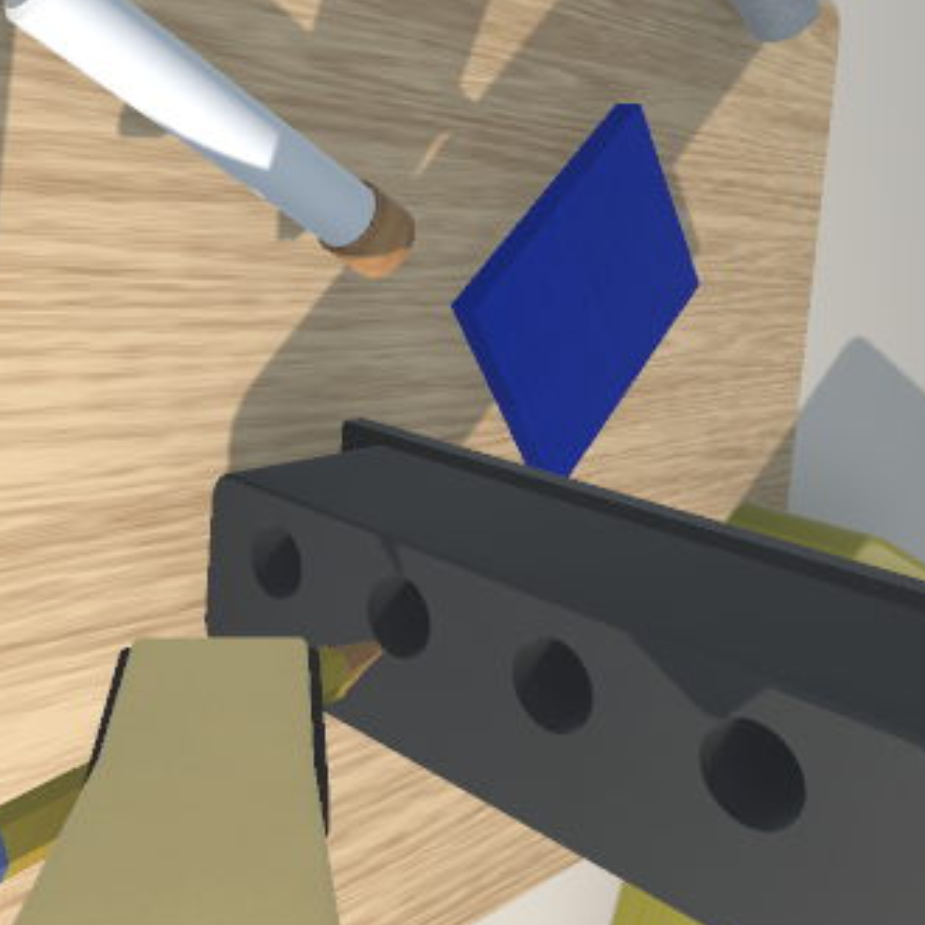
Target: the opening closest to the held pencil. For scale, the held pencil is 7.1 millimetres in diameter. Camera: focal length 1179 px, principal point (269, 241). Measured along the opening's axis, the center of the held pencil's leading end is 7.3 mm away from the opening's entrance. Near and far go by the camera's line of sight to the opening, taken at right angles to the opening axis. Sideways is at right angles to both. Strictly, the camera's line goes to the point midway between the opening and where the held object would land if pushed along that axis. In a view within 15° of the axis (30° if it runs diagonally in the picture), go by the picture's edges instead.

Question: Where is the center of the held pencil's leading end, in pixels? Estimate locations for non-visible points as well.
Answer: (390, 640)
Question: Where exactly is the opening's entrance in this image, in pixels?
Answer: (397, 616)
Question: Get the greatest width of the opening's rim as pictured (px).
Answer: 89
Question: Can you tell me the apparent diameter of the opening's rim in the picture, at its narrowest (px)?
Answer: 59
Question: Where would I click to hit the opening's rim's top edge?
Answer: (383, 574)
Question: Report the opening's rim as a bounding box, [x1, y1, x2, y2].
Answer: [367, 573, 430, 659]
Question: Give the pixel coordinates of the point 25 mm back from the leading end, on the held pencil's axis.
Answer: (265, 705)
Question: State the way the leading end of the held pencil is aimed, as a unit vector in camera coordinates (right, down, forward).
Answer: [0.72, -0.10, 0.69]
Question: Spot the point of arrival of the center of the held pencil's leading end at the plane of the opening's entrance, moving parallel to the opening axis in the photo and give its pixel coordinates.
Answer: (423, 629)
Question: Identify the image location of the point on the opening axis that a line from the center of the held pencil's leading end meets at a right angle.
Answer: (364, 626)
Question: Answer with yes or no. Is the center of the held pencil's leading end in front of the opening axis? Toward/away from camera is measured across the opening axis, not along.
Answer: yes
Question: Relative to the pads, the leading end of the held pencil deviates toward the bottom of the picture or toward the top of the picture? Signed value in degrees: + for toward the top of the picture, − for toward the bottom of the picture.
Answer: 0
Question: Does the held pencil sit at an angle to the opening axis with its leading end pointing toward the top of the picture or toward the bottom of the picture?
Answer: up
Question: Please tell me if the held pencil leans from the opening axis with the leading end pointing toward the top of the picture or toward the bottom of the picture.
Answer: up
